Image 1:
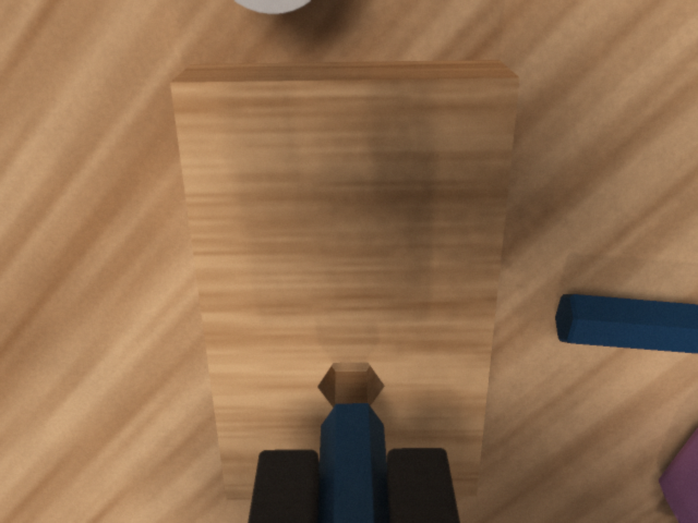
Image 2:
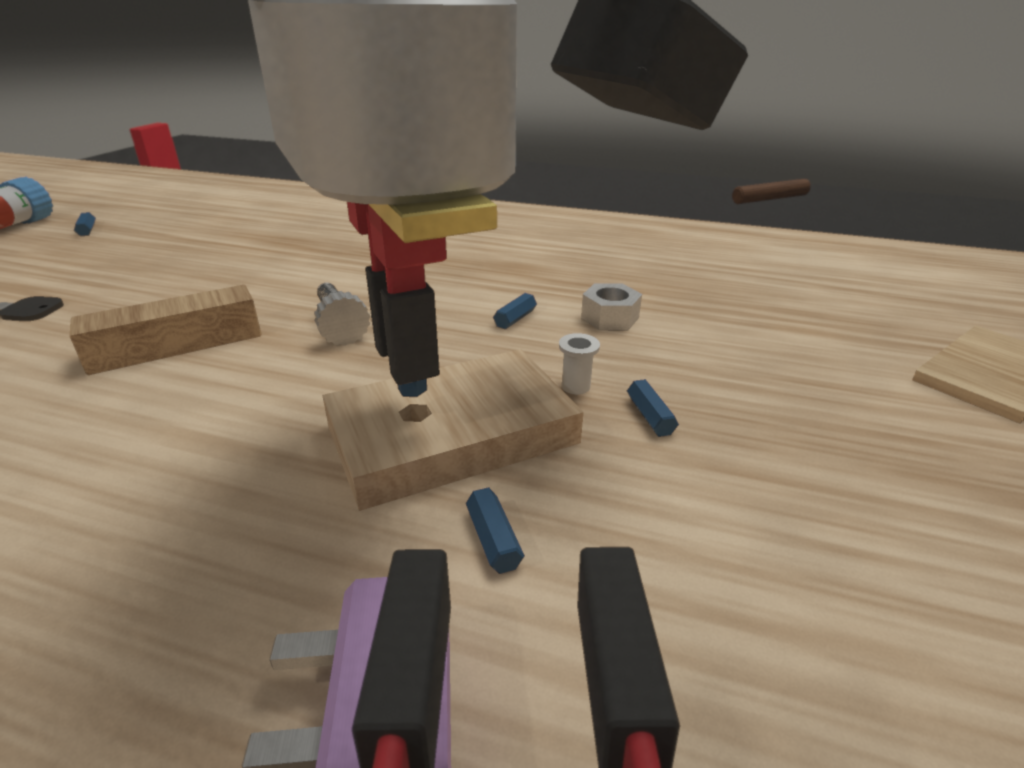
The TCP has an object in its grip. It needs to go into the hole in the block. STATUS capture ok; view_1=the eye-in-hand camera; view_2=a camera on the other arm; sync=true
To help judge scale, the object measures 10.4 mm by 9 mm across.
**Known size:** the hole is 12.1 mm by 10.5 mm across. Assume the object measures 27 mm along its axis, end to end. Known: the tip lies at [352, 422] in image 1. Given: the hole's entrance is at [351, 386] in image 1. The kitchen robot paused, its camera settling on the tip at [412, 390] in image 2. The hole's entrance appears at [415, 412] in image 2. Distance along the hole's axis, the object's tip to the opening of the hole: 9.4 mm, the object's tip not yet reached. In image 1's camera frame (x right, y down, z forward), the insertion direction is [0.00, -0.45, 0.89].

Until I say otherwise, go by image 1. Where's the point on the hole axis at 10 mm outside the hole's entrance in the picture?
[351, 424]
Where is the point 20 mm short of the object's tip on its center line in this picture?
[353, 519]
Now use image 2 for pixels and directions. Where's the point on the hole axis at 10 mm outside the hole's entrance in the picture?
[413, 389]
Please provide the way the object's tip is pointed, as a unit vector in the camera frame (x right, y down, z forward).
[-0.01, 0.84, 0.54]
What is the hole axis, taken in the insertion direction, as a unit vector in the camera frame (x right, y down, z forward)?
[-0.01, 0.84, 0.54]
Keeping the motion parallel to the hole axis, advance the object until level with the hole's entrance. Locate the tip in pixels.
[414, 413]
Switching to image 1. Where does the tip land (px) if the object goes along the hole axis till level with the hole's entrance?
[351, 387]
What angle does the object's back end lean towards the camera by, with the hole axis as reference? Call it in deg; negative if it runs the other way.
0
